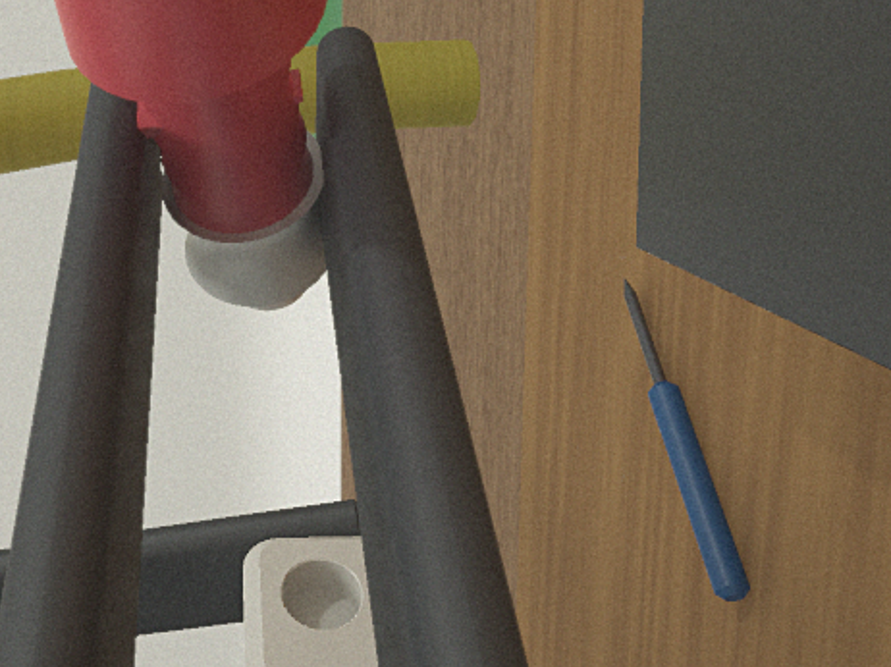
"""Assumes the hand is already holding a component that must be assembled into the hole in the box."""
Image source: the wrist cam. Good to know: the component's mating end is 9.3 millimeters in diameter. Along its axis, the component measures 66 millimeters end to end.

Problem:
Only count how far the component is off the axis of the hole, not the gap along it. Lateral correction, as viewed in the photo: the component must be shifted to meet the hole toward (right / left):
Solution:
Right
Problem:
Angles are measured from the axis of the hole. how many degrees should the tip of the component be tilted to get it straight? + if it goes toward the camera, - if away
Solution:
+16°
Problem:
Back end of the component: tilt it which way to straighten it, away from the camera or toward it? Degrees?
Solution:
Away from the camera, 16°
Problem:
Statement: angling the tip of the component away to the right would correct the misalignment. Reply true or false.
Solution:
false
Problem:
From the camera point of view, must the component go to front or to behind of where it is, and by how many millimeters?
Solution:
To behind, 0.8 mm
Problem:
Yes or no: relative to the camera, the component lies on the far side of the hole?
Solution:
No
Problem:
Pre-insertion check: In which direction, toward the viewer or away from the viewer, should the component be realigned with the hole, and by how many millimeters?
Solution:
Away from the viewer, 0.8 mm
